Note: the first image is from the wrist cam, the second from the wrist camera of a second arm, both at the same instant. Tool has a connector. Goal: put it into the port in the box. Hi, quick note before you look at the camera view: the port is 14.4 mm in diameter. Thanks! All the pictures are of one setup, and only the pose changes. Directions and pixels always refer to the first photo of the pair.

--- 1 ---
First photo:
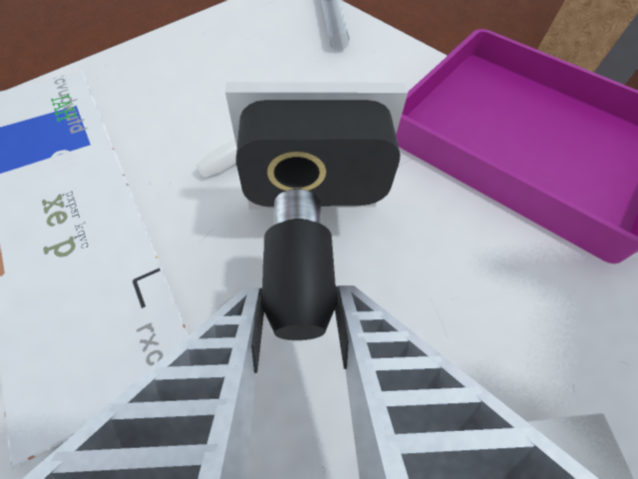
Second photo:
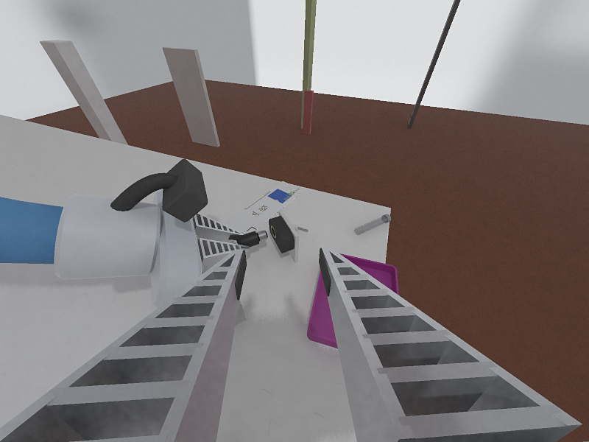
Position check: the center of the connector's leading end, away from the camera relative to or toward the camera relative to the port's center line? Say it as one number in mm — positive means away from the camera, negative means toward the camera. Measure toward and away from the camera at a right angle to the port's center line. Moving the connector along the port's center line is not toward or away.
0.0
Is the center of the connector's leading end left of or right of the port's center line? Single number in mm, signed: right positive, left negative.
0.0
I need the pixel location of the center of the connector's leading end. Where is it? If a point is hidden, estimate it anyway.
[297, 198]
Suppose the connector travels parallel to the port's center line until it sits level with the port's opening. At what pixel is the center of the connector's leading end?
[296, 173]

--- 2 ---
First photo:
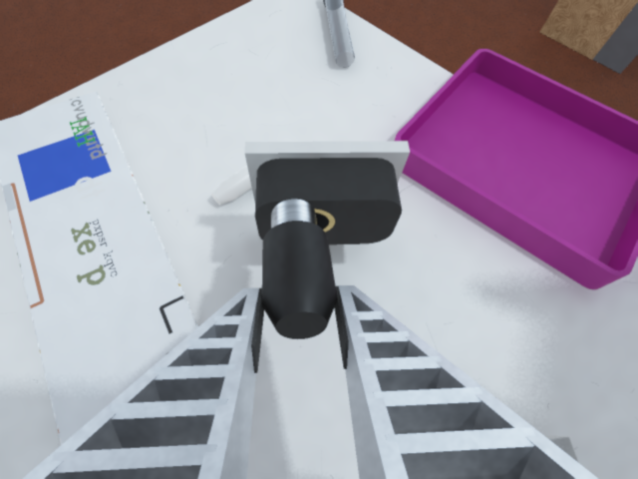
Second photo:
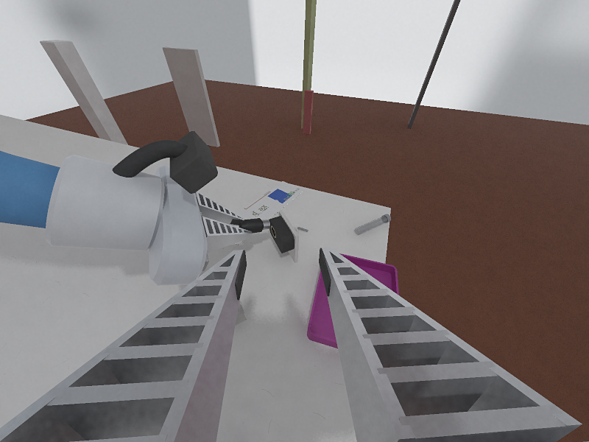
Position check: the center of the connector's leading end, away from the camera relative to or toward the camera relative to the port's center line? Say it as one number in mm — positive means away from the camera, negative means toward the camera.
-12.5
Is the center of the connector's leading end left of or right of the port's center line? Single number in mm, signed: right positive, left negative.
-5.0
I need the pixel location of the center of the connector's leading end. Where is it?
[293, 211]
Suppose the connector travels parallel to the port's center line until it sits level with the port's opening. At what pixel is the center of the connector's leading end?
[293, 203]

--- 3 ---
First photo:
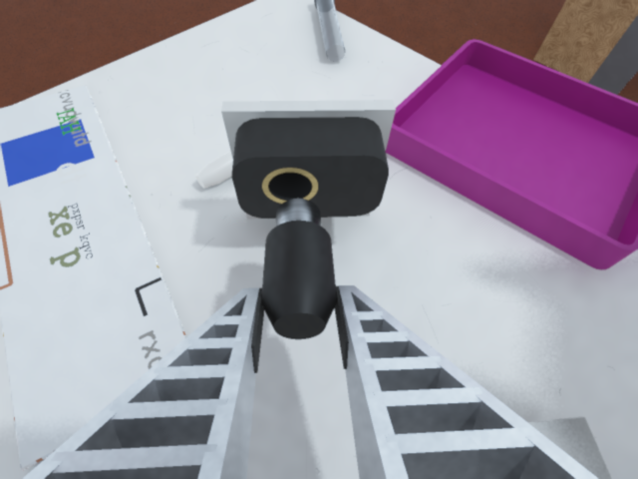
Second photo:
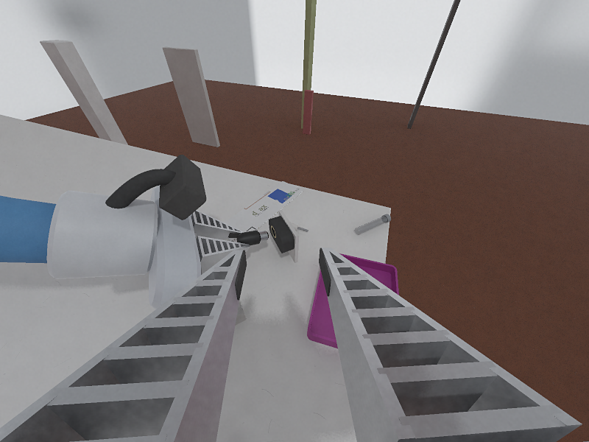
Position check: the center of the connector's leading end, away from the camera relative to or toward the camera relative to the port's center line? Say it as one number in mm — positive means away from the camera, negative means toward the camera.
-0.3
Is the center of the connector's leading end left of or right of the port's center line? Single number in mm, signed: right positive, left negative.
2.4
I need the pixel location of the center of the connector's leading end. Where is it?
[298, 210]
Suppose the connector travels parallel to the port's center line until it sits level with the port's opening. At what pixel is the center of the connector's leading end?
[297, 186]

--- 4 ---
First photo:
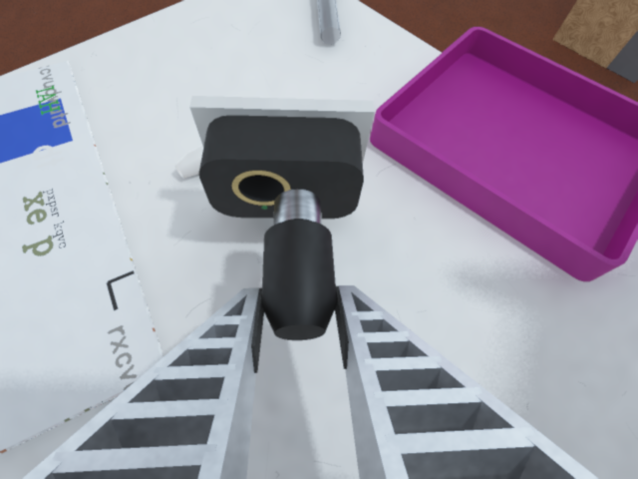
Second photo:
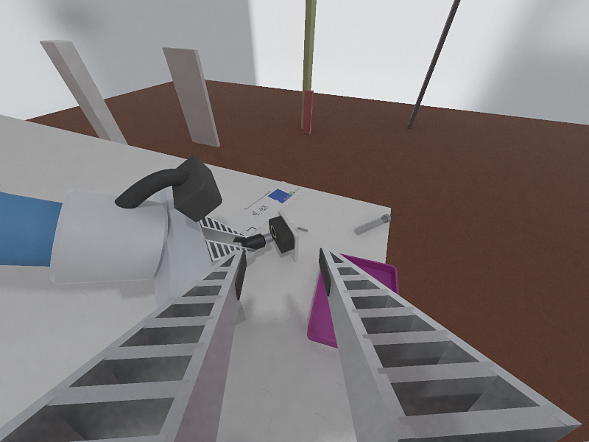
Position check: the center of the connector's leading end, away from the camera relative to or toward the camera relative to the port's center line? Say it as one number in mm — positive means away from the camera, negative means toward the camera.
-5.0
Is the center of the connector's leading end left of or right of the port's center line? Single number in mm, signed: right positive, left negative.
11.0
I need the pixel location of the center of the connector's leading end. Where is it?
[297, 198]
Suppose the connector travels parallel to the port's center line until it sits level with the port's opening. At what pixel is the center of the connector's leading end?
[297, 181]

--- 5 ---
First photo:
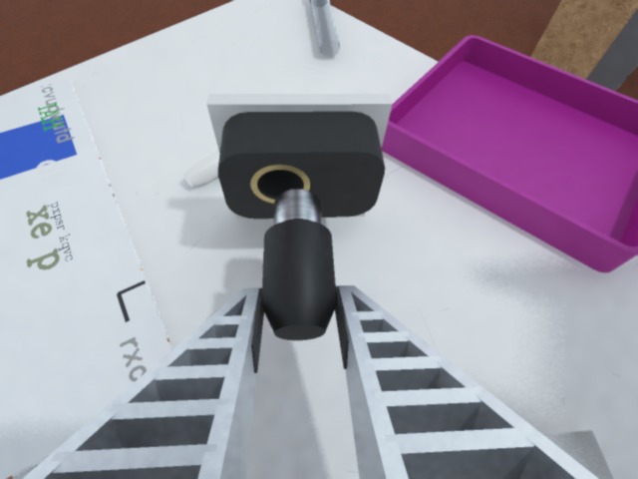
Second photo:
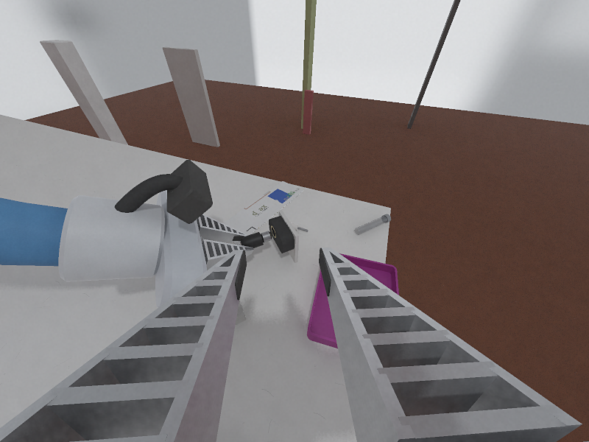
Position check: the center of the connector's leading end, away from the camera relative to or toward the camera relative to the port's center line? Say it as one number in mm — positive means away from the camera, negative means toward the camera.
-1.1
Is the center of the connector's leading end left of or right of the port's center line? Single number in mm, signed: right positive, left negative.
5.0
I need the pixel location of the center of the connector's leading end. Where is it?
[297, 198]
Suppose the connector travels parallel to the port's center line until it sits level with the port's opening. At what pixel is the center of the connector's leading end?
[296, 183]
